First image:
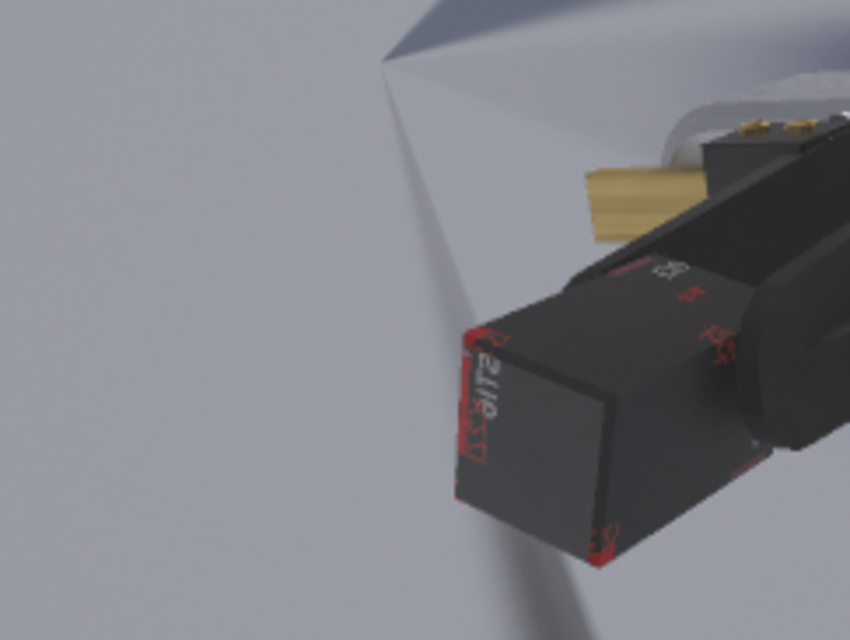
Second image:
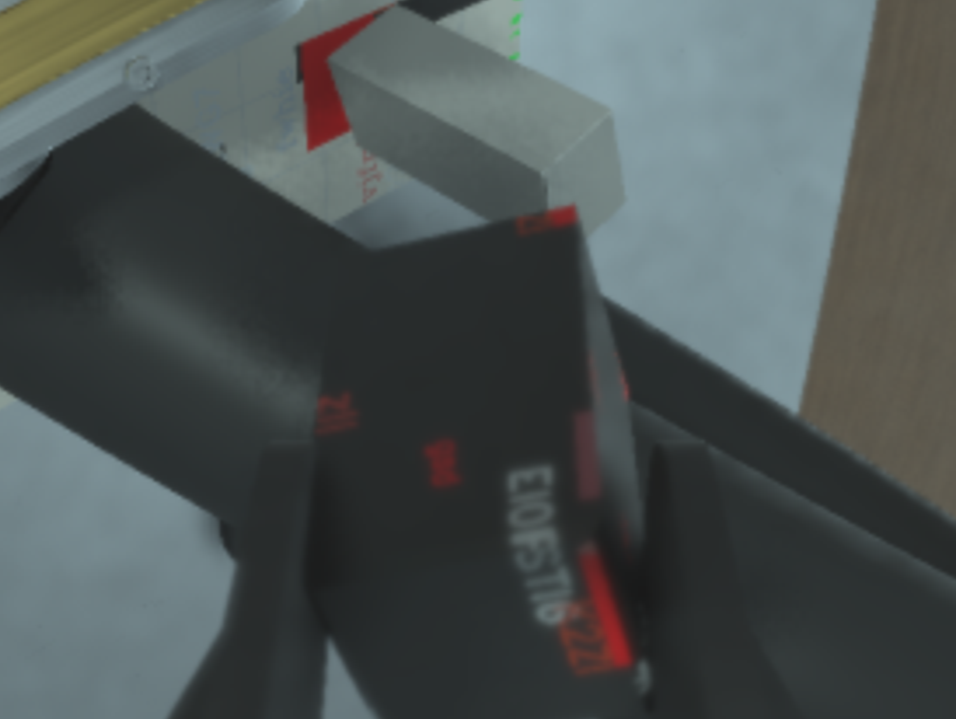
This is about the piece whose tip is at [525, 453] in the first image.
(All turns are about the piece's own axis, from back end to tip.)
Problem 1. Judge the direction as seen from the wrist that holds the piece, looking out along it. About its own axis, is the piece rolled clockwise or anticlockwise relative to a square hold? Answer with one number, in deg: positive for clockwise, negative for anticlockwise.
-15
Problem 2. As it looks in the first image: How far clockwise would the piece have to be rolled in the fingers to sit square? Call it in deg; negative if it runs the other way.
-15
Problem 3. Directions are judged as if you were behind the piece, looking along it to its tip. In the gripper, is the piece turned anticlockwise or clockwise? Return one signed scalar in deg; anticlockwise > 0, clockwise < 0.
15
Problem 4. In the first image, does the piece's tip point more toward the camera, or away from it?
Toward
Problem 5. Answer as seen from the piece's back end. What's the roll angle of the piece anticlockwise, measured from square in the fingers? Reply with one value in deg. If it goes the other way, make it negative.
15
